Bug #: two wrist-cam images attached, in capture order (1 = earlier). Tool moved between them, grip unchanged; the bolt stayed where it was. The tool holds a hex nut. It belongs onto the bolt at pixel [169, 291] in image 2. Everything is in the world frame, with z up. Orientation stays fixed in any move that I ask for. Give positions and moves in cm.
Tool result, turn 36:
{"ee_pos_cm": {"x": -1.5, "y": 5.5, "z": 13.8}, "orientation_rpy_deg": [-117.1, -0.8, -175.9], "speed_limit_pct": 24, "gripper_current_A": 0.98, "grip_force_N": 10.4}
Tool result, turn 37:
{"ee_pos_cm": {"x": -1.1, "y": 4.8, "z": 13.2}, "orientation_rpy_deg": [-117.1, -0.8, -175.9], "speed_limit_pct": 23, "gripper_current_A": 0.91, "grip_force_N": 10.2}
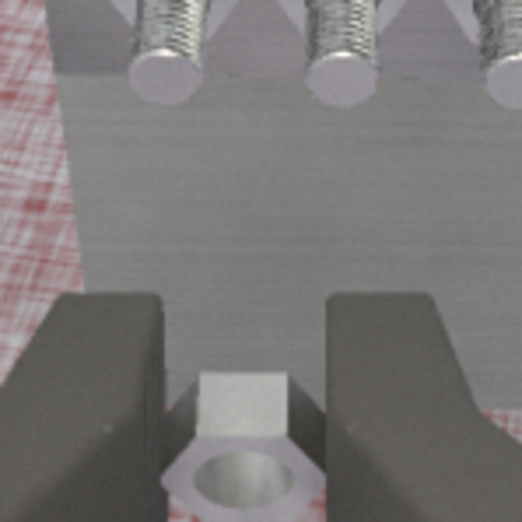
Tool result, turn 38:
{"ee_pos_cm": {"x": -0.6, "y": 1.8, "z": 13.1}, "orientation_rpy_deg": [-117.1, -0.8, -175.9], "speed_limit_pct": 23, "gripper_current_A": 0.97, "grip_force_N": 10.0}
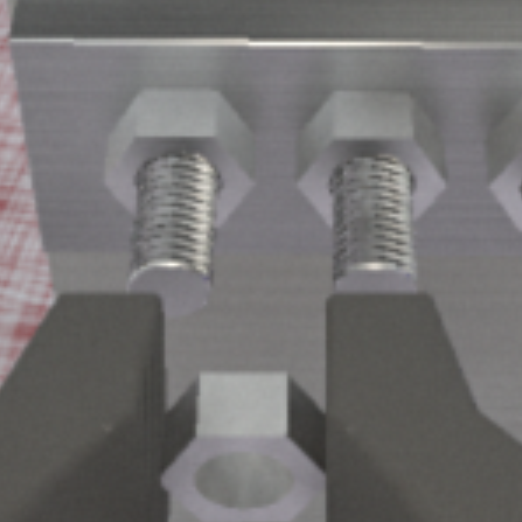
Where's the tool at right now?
{"x": -0.6, "y": 1.8, "z": 13.1}
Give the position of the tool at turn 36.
{"x": -1.5, "y": 5.5, "z": 13.8}
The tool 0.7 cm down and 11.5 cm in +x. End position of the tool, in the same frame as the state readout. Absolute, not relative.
{"x": 10.9, "y": 1.8, "z": 12.4}
